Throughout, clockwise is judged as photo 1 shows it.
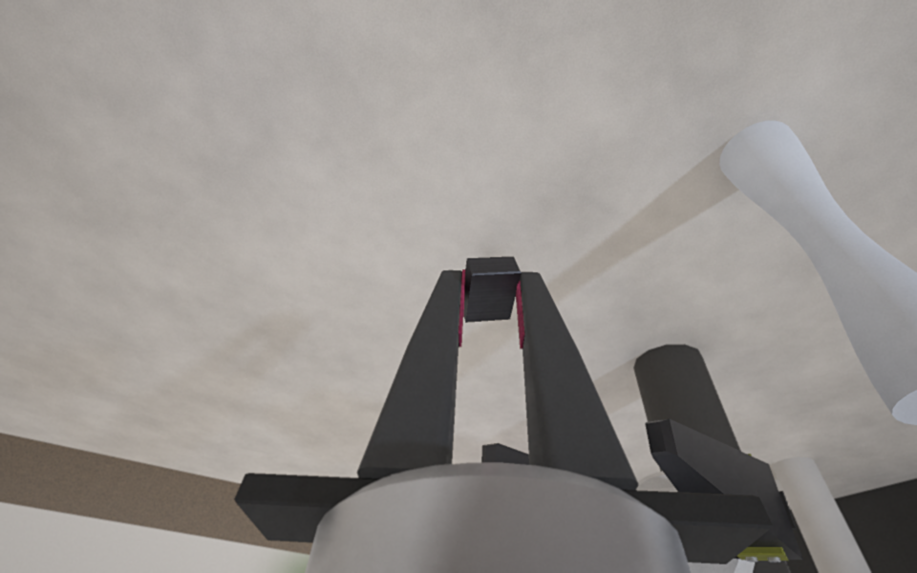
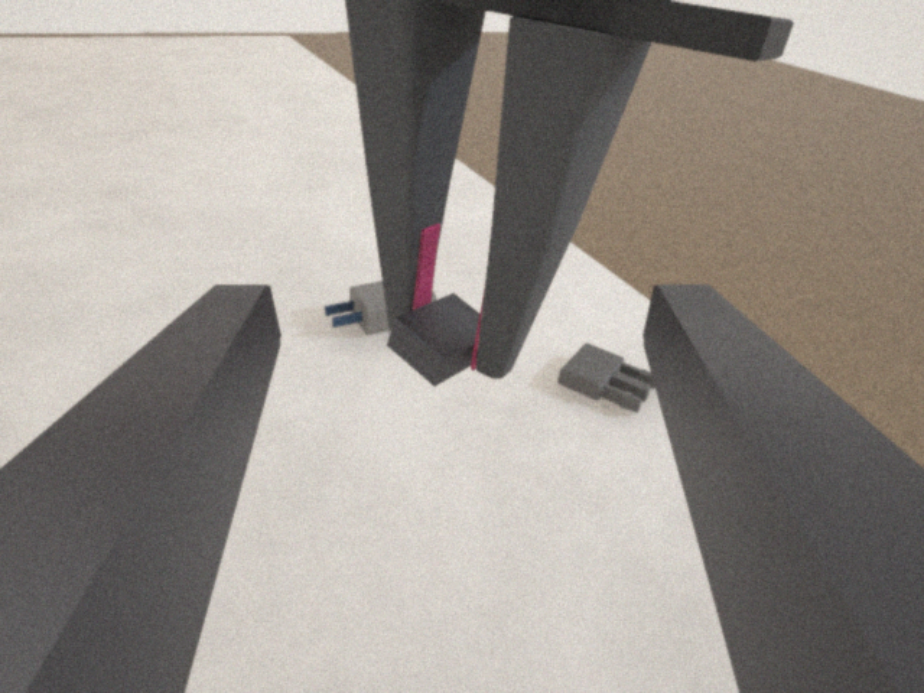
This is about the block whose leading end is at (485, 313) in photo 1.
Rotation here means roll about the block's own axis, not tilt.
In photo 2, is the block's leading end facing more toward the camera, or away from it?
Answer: Toward

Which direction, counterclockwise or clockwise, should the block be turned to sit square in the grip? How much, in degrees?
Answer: 13 deg clockwise
